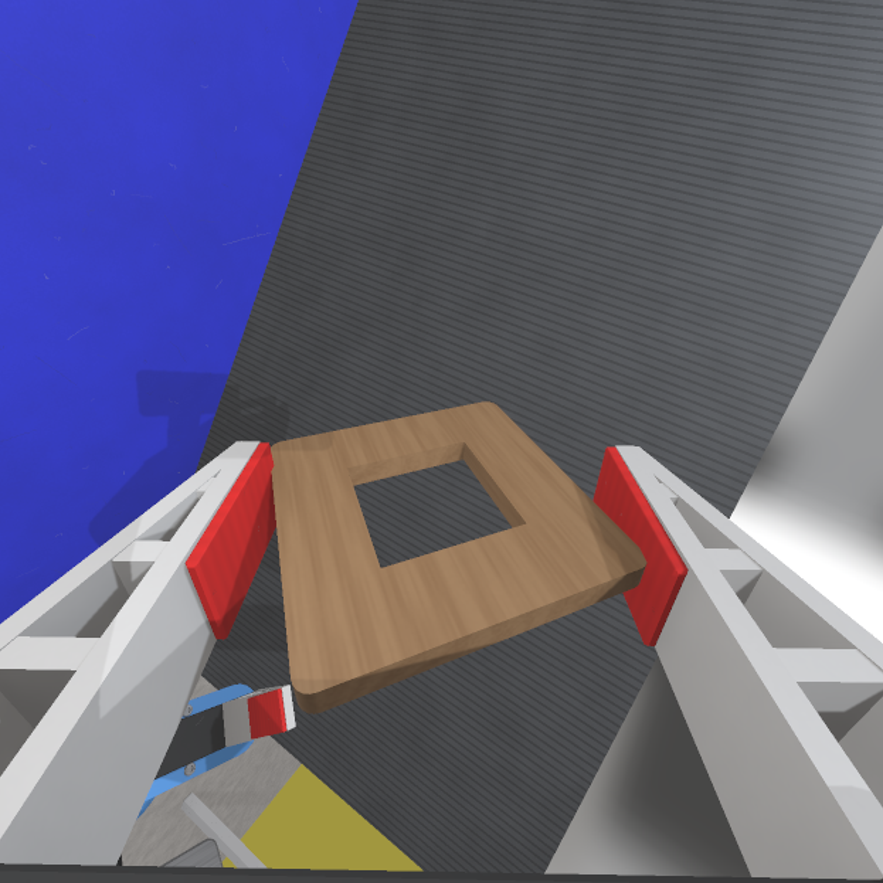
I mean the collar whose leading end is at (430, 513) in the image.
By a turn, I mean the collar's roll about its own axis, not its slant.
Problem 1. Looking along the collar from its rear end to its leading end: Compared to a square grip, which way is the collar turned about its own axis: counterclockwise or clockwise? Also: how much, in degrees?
counterclockwise, 22 degrees
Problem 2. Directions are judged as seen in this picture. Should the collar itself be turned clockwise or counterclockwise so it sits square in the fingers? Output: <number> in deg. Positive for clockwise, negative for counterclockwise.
22
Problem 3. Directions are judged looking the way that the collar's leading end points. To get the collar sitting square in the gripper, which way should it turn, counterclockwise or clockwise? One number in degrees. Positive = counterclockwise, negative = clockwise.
-22
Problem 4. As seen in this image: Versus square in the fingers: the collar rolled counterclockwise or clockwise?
counterclockwise
